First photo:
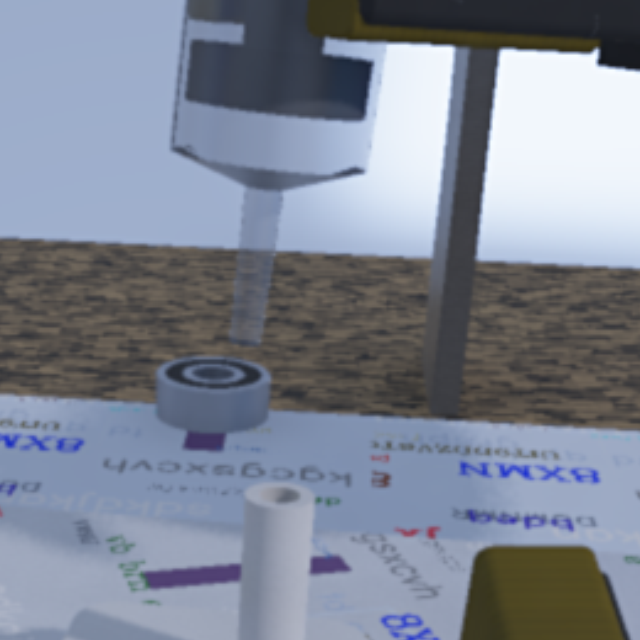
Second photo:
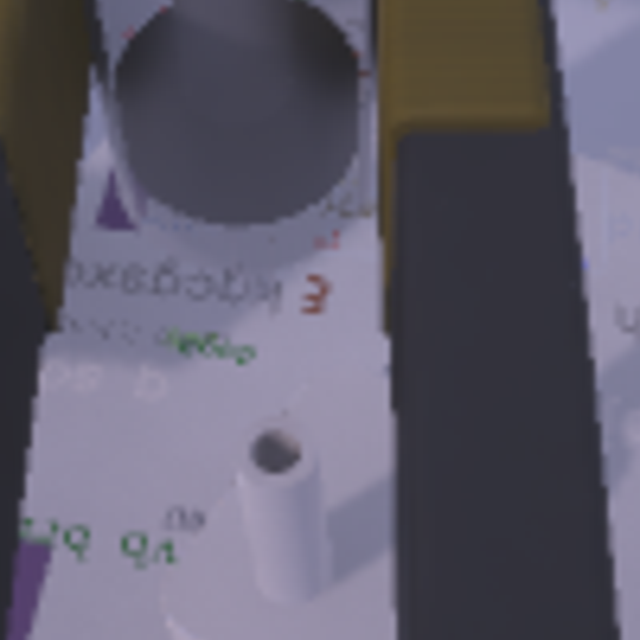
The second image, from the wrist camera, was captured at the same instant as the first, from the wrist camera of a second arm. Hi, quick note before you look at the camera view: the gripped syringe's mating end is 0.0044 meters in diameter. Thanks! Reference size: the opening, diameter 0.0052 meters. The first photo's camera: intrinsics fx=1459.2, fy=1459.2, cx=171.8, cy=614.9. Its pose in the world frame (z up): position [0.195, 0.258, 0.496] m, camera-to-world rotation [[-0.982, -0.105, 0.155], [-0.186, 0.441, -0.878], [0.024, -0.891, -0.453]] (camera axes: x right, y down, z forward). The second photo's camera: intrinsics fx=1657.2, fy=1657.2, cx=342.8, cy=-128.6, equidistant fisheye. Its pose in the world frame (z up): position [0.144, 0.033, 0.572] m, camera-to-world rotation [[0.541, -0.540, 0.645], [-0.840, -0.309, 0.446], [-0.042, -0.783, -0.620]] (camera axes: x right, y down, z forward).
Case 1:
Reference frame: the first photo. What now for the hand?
Swing the gripped syringe's upper end 5° to the left and 5° nearer to the camera, pivoting on its tip. Shift the gripped syringe 5.1 mm to the right and 3.1 mm further from the camera. Then guide it straight in.
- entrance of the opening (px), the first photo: (279, 495)
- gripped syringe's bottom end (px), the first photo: (244, 342)
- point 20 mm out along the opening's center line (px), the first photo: (289, 335)
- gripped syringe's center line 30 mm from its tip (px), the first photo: (280, 65)
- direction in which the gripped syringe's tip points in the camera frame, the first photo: [-0.11, 0.92, 0.38]
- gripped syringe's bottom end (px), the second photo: (256, 287)
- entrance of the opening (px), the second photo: (275, 451)
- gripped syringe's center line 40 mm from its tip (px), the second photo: (231, 10)
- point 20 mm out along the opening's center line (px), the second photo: (259, 337)
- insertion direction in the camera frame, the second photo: [0.04, 0.78, 0.62]
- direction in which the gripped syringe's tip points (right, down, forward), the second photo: [0.01, 0.71, 0.70]
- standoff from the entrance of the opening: 19.8 mm
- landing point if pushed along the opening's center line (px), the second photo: (271, 402)
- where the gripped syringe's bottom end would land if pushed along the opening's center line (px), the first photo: (237, 502)
